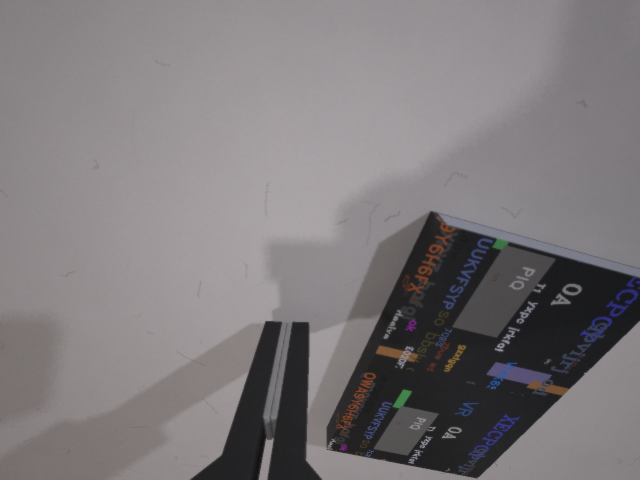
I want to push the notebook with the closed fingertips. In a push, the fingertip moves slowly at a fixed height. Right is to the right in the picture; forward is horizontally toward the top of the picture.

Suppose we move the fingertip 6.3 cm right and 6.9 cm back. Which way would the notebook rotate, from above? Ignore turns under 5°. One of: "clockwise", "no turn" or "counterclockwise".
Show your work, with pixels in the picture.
The push goes from [287, 332] to [415, 435].
In the picture, it goes mostly right.
The center of mass is at [459, 373].
The push's line passes below the center of mass.
Pushing right, below the center of mass, turns it counterclockwise.
Answer: counterclockwise
